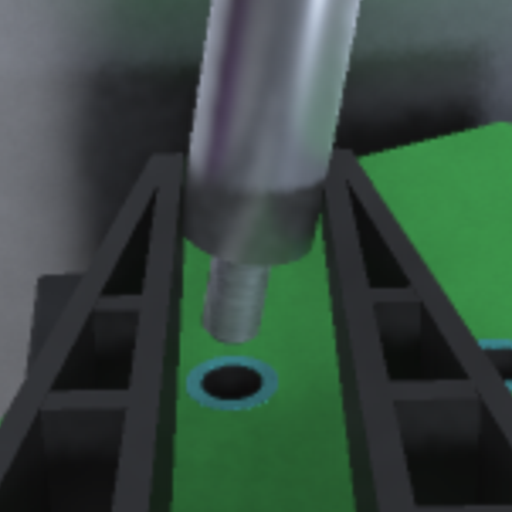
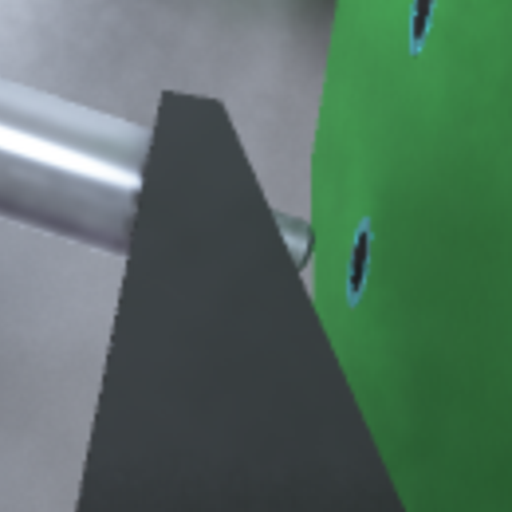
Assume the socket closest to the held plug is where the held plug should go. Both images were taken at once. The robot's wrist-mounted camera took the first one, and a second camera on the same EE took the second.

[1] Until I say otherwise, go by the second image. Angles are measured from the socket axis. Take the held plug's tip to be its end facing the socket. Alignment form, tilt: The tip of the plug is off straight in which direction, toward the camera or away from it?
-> The tip is off straight by 6.0° away from the camera.
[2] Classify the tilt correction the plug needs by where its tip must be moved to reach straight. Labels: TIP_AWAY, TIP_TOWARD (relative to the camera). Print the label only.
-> TIP_TOWARD
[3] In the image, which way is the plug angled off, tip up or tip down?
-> Tip down
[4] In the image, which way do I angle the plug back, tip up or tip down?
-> Tip up
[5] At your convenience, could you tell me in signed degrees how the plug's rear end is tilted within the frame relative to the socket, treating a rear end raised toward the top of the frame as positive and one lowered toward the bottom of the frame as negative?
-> +8.5°
